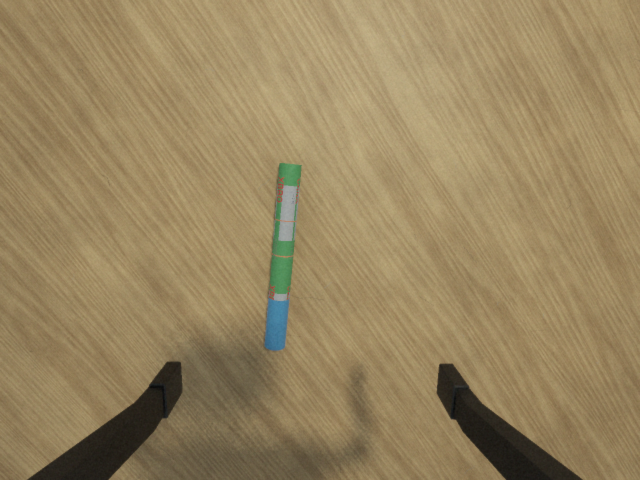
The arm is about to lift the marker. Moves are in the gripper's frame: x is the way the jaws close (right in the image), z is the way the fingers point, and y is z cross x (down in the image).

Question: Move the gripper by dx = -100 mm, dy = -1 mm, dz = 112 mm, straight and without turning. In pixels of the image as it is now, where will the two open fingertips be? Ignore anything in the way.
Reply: [98, 286] and [249, 288]

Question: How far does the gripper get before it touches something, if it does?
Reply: All the way

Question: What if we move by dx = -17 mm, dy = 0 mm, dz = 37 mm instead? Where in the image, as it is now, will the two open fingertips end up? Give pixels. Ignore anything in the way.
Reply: [174, 337] and [381, 338]

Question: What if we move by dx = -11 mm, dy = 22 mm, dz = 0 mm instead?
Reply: [159, 423] and [408, 424]

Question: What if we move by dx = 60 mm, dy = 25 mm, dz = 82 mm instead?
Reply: [319, 342] and [481, 344]

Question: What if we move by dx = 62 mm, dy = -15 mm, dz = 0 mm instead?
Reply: [330, 345] and [585, 347]
